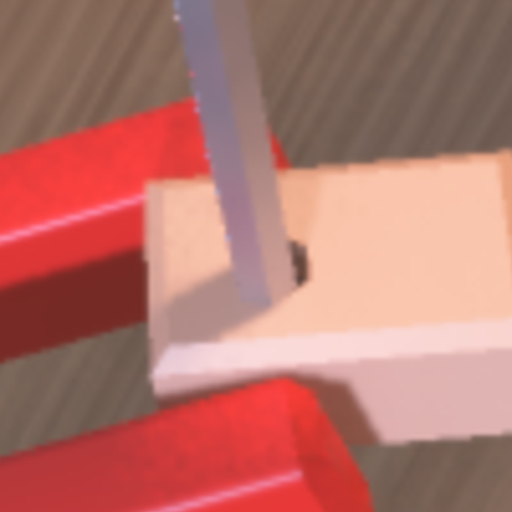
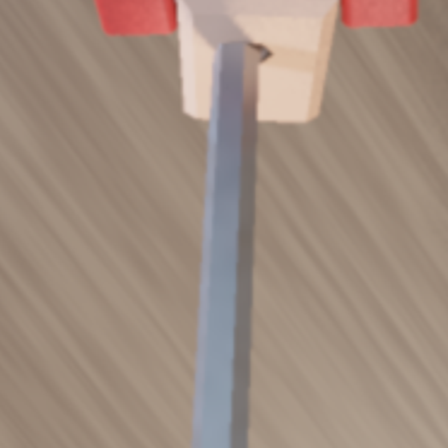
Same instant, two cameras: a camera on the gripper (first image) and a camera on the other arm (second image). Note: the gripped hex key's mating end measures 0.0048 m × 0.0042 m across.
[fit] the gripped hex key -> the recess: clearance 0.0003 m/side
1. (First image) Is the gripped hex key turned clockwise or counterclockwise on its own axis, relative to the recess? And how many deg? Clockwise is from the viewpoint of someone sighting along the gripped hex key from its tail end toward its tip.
Counterclockwise, 10°
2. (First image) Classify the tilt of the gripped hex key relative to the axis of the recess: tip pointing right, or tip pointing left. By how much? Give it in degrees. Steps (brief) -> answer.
Tip at (265, 280)
30 mm back along its center line: (220, 59)
If it were straight, that would be at (231, 59)
The difference has a component of 10.6 px left
At about 15.76 px/mm, that's 10.6 / 15.76 = 0.7 mm
Its tail end leans asin(0.7 / 30) = 1° that way, so its tip points right
So: Right, 1°
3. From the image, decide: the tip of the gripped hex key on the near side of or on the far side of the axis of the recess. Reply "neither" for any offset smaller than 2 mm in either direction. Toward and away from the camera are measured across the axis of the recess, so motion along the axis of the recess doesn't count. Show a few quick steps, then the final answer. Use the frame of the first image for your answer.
The first image: tip at (265, 280), recess at (276, 265)
The second image: tip at (236, 50), recess at (247, 53)
Let g be the gap along the axis, d the offset away from the first image's camera, and s the offset to the right in the first image
s ≈ -0.9 mm
In the first image it looks -0.9 mm out along the axis: 0.46 g + 0.89 d = -0.9
In the second image it looks -0.2 mm out along the axis: 0.89 g - 0.03 d + 0.45 s = -0.2
Solving: g = 0.2 mm, d = -1.1 mm
So: neither
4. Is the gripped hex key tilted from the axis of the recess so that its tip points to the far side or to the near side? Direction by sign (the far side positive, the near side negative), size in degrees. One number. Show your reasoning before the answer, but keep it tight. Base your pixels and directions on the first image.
If it were straight, the gripped hex key would be seen about 27° from end-on
It's seen about 27° from end-on
Its tail end leans 27 - 27 = 0°
So: 0
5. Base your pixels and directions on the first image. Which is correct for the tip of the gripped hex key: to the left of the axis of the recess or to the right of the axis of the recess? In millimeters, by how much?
Left, 0.9 mm
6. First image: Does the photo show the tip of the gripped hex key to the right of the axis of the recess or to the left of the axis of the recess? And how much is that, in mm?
Left, 0.9 mm
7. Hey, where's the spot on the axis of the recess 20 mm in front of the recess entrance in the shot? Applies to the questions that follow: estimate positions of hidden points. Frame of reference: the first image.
(255, 125)
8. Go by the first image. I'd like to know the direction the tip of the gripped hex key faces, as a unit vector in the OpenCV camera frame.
[0.12, 0.67, 0.74]
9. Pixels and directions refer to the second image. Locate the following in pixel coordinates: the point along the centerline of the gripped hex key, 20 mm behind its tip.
(228, 243)
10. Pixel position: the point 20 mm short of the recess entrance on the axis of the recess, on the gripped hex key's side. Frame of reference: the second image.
(240, 246)
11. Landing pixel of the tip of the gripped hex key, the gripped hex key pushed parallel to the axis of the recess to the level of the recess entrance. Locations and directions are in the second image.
(236, 49)
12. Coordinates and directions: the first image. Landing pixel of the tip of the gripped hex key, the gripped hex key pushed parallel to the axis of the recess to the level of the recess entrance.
(265, 281)
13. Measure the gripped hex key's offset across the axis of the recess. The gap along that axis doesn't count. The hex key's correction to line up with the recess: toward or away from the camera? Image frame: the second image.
Away
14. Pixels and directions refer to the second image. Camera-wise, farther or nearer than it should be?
Nearer
